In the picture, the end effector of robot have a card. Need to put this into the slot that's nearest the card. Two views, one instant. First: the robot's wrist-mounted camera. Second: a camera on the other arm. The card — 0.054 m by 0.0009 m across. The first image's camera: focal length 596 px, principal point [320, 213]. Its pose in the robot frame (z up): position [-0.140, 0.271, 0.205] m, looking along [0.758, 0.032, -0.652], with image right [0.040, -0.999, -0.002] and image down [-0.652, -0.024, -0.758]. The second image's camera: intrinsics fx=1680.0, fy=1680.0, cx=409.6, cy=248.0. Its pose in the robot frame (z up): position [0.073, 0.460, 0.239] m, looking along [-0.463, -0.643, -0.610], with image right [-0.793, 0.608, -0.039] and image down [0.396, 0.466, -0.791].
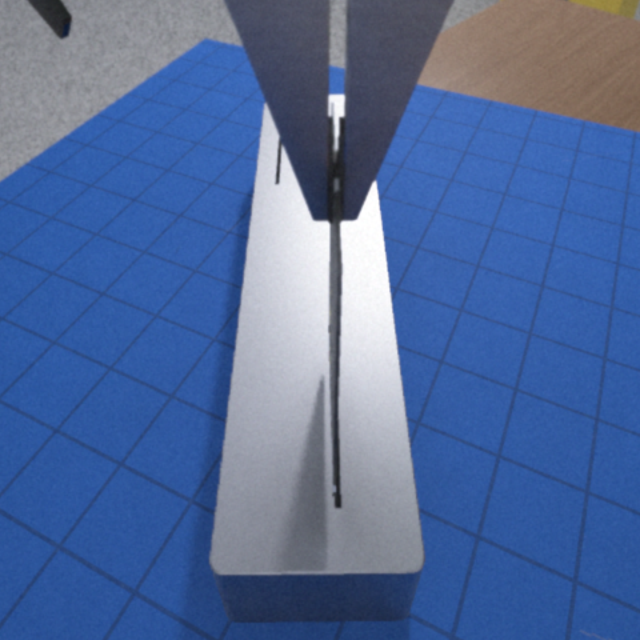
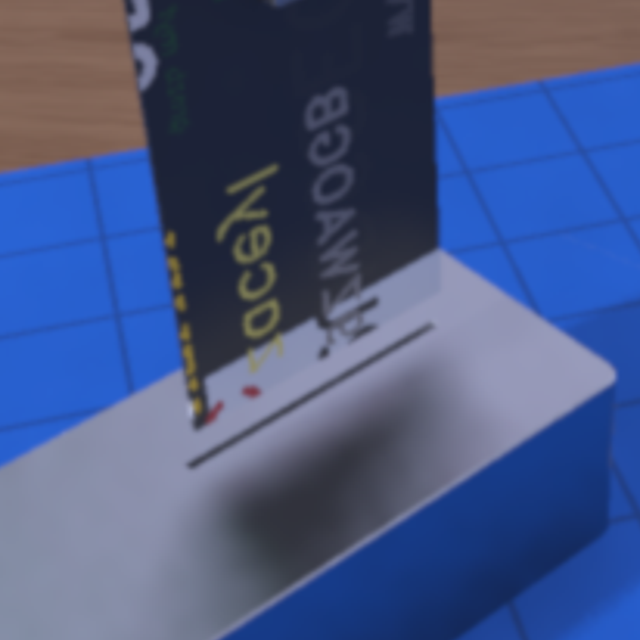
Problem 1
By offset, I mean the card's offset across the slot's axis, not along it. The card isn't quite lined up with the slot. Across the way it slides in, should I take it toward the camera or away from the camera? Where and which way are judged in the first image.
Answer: away
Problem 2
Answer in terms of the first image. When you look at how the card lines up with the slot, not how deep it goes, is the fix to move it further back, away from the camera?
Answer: Yes
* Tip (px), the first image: [331, 404]
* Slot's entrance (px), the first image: [335, 415]
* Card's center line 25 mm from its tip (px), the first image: [332, 353]
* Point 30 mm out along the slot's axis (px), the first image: [336, 356]
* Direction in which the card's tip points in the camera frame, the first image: [0.00, 0.76, 0.65]
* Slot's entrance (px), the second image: [316, 391]
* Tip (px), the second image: [322, 357]
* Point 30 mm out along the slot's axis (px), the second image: [303, 257]
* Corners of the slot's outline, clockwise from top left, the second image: [188, 461], [428, 322], [434, 326], [194, 467]
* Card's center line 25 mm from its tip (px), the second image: [312, 243]
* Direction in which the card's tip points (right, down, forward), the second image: [0.04, 0.79, 0.61]
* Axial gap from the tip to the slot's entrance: 8.1 mm
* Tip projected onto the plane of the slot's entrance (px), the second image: [326, 392]
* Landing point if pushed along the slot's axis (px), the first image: [331, 419]
